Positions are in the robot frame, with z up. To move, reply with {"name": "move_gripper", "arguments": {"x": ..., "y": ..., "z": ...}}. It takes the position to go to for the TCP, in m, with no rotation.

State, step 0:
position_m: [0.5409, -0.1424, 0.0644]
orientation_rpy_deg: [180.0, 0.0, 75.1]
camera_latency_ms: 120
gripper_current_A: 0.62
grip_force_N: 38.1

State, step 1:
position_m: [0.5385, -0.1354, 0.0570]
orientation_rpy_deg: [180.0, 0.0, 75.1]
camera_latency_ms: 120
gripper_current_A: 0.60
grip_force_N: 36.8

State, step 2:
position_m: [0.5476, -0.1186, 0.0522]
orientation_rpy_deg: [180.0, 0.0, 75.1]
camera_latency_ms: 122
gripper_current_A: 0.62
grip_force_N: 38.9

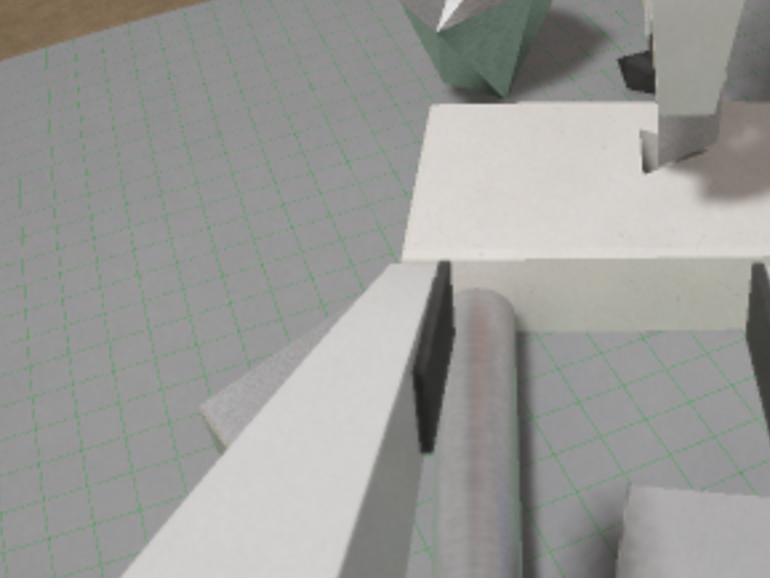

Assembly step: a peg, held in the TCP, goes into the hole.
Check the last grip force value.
38.9 N

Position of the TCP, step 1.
[0.5385, -0.1354, 0.0570]

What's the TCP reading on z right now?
0.0522 m

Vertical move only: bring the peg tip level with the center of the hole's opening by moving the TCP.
{"name": "move_gripper", "arguments": {"x": 0.5476, "y": -0.1186, "z": 0.0492}}

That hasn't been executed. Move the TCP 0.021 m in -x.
{"name": "move_gripper", "arguments": {"x": 0.5266, "y": -0.1186, "z": 0.0522}}
